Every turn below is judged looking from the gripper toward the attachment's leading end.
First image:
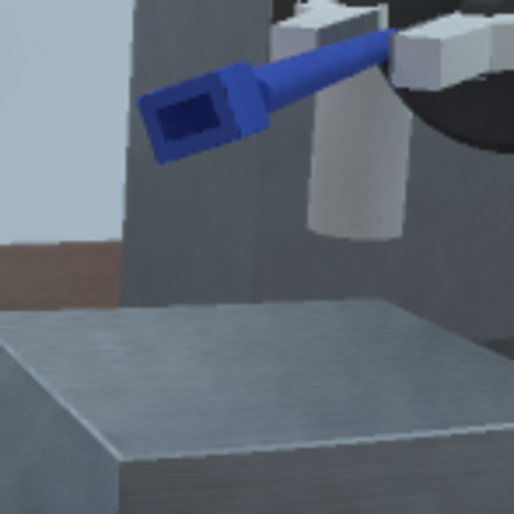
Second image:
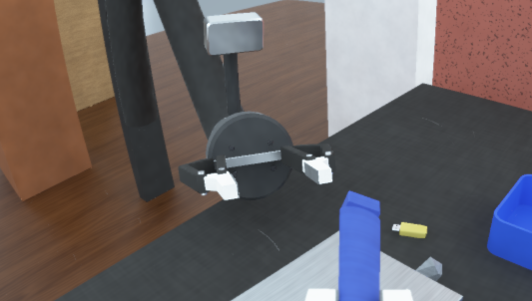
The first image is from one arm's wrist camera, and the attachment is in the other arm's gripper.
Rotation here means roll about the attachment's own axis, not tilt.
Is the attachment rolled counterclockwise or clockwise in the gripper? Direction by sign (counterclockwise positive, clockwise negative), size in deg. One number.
-22
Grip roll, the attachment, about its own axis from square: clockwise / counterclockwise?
clockwise
